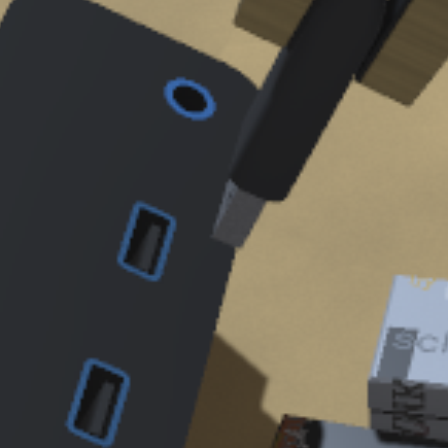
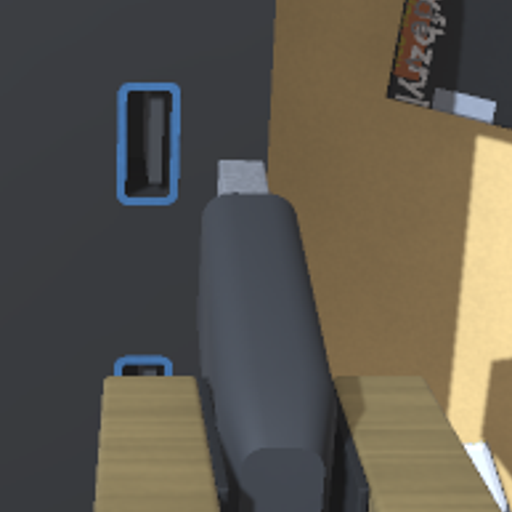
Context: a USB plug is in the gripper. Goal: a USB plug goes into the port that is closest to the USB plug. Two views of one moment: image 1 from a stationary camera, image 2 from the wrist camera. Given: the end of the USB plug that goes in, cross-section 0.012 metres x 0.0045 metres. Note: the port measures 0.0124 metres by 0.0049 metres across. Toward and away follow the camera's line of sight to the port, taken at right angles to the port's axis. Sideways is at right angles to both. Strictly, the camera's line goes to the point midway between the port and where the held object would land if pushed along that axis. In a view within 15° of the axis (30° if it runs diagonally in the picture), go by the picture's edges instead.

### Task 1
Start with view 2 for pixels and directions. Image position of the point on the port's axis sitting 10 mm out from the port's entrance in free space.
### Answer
[154, 179]

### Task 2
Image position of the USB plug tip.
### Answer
[238, 214]

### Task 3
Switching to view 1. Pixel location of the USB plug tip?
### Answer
[234, 215]

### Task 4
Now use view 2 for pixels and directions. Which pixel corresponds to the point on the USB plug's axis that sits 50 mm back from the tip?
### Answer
[278, 501]

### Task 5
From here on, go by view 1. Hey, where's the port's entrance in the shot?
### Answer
[147, 241]

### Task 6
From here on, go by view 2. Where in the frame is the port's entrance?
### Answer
[148, 144]

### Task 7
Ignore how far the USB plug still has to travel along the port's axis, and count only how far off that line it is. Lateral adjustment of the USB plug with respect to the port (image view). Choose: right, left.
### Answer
Left

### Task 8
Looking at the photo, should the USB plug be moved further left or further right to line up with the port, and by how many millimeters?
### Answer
Further left, 7.6 mm

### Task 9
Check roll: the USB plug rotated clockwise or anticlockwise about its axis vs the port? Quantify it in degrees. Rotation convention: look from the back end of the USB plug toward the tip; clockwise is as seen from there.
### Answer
0°

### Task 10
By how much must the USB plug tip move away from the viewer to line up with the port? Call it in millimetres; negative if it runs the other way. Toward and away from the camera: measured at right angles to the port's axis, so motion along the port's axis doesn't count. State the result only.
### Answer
-4.3

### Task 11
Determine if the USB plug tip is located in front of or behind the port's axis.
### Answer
Behind

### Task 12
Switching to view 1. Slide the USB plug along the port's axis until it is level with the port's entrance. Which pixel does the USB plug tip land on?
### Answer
[196, 276]

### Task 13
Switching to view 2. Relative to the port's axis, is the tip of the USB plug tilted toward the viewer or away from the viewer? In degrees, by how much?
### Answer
Toward, 1°

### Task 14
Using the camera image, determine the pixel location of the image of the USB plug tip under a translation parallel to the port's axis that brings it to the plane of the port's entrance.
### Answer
[224, 164]

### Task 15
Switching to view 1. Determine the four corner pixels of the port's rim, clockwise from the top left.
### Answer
[140, 206], [170, 220], [154, 277], [122, 263]

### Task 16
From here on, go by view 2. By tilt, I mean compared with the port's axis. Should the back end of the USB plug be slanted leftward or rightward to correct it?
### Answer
It should be slanted rightward.

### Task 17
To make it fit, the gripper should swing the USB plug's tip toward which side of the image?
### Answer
Left

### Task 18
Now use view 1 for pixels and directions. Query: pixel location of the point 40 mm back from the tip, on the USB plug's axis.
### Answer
[339, 20]

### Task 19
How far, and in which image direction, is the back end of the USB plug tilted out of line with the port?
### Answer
3° to the left
